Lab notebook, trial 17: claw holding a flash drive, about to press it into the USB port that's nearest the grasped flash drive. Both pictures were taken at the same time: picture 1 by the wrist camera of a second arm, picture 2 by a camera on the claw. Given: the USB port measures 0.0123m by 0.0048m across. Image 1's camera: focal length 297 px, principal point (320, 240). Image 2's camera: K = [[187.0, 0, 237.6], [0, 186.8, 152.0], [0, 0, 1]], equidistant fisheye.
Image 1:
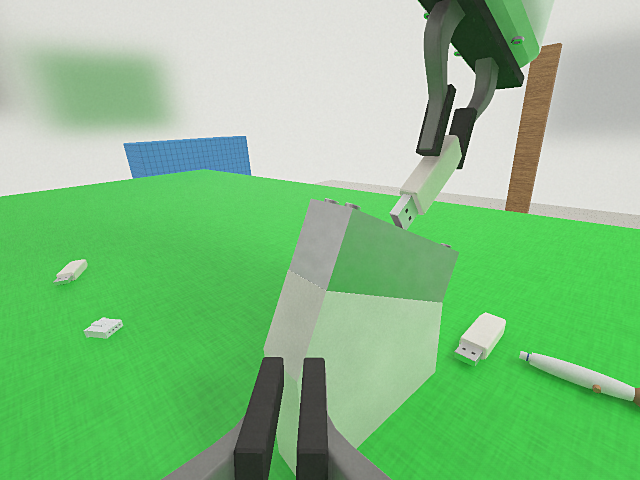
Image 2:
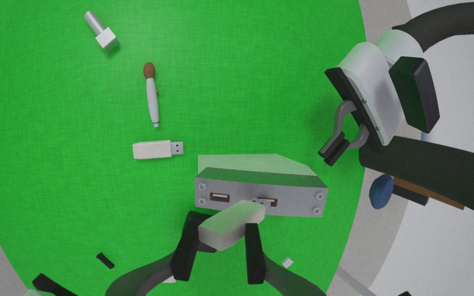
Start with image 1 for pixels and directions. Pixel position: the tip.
(397, 223)
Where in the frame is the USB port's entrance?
(389, 227)
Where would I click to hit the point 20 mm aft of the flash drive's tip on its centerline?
(420, 190)
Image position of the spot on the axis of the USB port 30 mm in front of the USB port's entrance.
(411, 160)
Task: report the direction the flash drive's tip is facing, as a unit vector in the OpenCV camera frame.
[-0.60, 0.76, -0.24]
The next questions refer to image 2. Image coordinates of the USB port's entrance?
(267, 202)
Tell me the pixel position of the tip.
(262, 202)
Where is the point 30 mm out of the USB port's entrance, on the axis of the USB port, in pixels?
(268, 227)
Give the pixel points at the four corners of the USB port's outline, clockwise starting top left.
(257, 197), (276, 199), (276, 206), (257, 204)
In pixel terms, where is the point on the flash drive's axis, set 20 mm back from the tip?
(245, 214)
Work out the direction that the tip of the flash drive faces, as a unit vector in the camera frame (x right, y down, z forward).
[0.55, -0.10, 0.83]
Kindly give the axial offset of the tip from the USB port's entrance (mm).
2.8
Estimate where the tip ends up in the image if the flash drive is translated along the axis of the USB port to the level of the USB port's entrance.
(262, 200)
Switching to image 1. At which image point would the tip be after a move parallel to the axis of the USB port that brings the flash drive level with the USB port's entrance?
(395, 229)
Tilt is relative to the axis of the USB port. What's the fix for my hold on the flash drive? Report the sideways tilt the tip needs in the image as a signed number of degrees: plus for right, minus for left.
15.6°
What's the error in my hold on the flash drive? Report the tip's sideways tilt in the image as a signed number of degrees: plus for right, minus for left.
-15.6°
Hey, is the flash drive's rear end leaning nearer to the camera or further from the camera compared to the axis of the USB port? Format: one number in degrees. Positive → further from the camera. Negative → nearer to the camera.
21.6
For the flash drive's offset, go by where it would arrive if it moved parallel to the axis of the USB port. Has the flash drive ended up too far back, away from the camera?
Yes
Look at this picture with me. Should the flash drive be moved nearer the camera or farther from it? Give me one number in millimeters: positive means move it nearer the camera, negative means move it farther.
+2.3 mm
